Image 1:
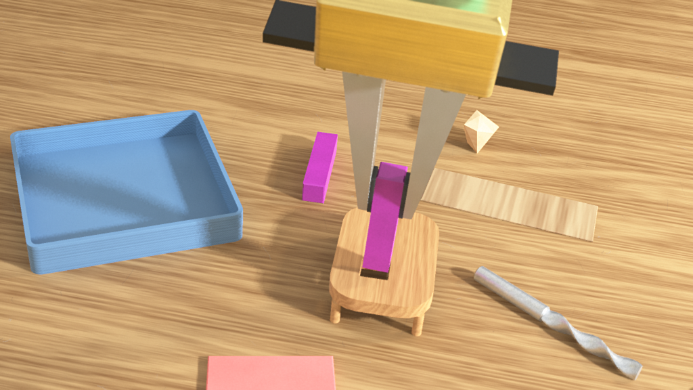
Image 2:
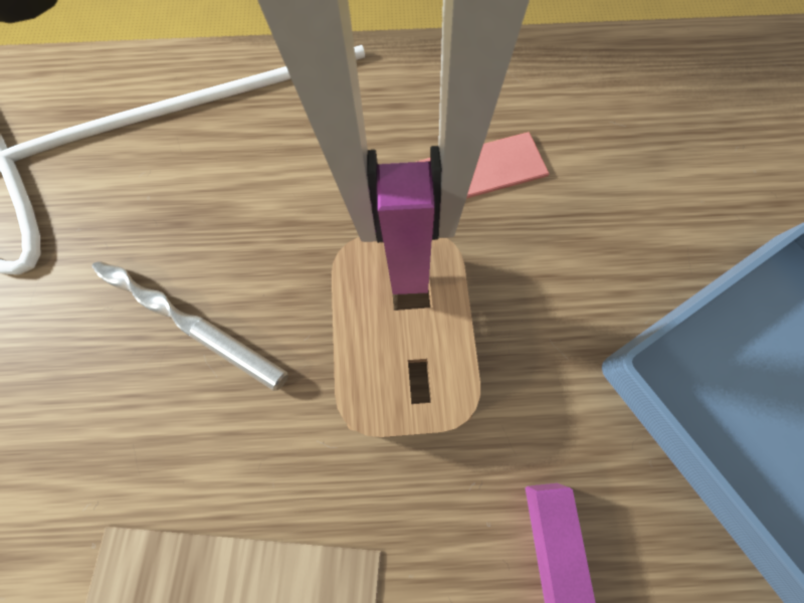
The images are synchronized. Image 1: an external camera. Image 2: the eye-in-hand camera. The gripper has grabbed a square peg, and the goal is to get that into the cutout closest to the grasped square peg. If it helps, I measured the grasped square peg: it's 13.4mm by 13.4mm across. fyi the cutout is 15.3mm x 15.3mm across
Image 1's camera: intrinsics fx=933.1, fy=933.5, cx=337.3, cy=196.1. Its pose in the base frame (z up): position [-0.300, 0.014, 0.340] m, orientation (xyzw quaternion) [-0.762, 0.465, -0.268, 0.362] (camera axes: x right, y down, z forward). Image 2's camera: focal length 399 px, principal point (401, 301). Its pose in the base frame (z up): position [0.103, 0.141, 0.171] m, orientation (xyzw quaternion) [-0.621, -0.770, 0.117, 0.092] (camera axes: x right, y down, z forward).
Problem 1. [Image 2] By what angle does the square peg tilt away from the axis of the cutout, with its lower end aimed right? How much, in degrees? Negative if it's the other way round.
2.1
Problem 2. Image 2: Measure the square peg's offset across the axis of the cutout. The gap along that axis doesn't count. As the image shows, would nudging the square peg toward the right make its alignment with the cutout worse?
No
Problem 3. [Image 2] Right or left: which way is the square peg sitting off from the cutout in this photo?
left
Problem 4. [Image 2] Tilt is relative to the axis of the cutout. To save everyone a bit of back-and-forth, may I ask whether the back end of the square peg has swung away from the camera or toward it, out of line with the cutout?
Away
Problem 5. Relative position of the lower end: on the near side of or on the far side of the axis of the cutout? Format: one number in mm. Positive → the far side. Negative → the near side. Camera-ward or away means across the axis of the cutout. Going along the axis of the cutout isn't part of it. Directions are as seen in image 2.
2.8
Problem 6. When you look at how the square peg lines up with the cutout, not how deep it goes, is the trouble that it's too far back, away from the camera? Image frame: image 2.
Yes
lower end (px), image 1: (376, 262)
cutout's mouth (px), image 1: (375, 268)
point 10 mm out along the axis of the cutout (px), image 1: (376, 254)
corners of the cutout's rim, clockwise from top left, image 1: (362, 257), (391, 261), (388, 280), (358, 276)
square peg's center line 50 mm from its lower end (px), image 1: (389, 186)
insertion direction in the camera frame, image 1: [-0.07, 0.80, 0.59]
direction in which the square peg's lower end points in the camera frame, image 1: [-0.10, 0.77, 0.63]
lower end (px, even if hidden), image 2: (409, 277)
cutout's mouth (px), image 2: (411, 290)
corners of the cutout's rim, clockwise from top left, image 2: (390, 274), (428, 271), (432, 307), (393, 310)
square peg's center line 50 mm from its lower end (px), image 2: (405, 205)
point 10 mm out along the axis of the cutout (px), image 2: (412, 282)
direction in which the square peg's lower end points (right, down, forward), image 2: [0.04, 0.33, 0.94]
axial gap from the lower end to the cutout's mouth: 7.0 mm
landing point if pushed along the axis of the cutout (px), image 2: (409, 283)
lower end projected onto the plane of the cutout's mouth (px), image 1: (375, 272)
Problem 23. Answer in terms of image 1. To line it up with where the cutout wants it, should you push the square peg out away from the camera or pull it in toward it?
Push out
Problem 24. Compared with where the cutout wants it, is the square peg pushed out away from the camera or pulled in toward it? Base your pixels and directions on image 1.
Pulled in
